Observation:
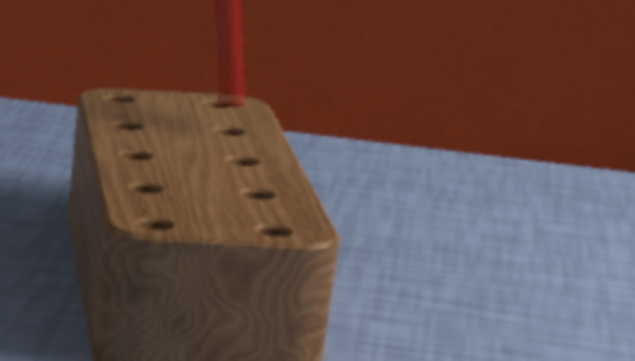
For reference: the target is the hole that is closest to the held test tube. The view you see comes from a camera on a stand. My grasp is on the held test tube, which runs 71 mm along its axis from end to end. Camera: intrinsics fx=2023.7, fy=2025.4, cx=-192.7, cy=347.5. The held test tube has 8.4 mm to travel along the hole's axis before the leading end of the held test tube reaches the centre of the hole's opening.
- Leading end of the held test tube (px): (231, 105)
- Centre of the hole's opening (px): (228, 130)
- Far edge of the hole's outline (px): (229, 127)
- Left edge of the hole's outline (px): (214, 129)
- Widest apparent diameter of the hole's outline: 29 px
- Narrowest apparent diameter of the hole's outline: 8 px
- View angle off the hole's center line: 74.4 degrees
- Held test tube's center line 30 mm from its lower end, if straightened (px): (243, 12)
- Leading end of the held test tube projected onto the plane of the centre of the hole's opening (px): (228, 130)

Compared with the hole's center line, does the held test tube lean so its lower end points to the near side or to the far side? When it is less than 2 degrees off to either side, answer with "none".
Near side

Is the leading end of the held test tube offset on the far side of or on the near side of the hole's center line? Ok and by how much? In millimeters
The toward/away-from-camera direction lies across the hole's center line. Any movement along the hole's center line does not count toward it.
Unclear from this view: somewhere between 9.0 mm to the near side and 2.0 mm to the far side. A closer look or another angle would help.

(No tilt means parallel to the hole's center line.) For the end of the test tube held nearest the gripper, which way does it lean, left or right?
left

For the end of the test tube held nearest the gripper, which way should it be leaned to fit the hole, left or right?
right
